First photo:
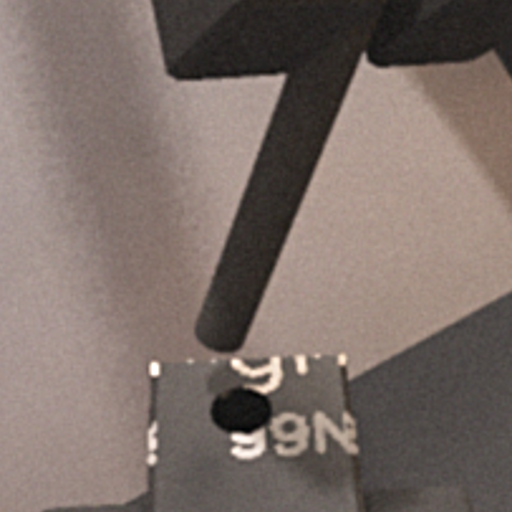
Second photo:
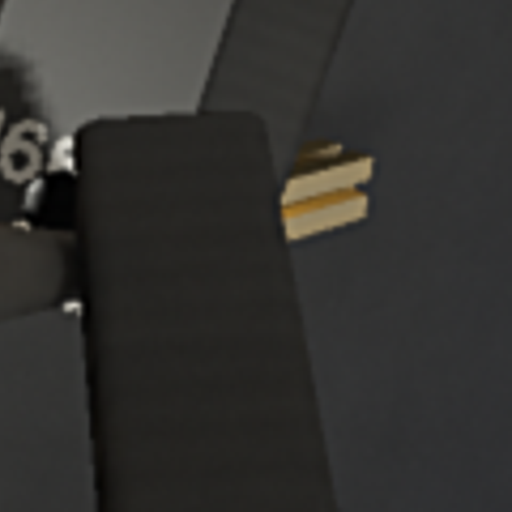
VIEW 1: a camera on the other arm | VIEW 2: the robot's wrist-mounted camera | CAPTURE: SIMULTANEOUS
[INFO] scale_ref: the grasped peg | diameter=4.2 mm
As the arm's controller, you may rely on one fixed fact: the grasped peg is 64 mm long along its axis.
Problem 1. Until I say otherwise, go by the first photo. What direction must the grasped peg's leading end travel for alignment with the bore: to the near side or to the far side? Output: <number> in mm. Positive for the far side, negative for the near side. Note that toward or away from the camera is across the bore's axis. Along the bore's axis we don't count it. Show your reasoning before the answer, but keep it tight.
The first photo: tip at (219, 335), bore at (241, 410)
The second photo: tip at (83, 267), bore at (61, 207)
Let g be the gap along the axis, d the offset away from the first photo's camera, and s the offset to the right in the first photo
s ≈ -1.4 mm
In the first photo it looks 6.0 mm out along the axis: 0.65 g + 0.76 d + 0.01 s = 6.0
In the second photo it looks 3.7 mm across the axis (down is positive): 0.98 d - 0.22 s = 3.7
Solving: g = 5.2 mm, d = 3.5 mm
=> -3.5
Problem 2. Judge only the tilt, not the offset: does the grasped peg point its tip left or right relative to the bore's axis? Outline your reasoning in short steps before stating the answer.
Tip at (219, 335)
20 mm back along its center line: (302, 121)
If it were straight, that would be at (202, 122)
The difference has a component of 100.4 px right
At about 14.92 px/mm, that's 100.4 / 14.92 = 6.7 mm
Its back end leans asin(6.7 / 20) = 20° that way, so its tip points left
=> Left
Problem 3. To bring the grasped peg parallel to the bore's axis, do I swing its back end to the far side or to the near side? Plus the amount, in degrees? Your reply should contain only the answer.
Near side, 4°
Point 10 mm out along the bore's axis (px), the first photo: (235, 323)
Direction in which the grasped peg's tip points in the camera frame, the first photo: [-0.32, 0.67, 0.66]
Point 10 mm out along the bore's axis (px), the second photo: (99, 211)
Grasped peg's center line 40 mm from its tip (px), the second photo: (6, 272)
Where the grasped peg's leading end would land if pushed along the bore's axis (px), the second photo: (63, 262)
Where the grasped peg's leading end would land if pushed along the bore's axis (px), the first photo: (222, 379)
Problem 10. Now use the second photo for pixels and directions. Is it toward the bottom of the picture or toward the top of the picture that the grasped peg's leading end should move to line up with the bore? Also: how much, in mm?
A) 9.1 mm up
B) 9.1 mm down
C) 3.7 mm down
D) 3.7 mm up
D
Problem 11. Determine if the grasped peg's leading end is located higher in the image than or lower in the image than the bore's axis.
Lower
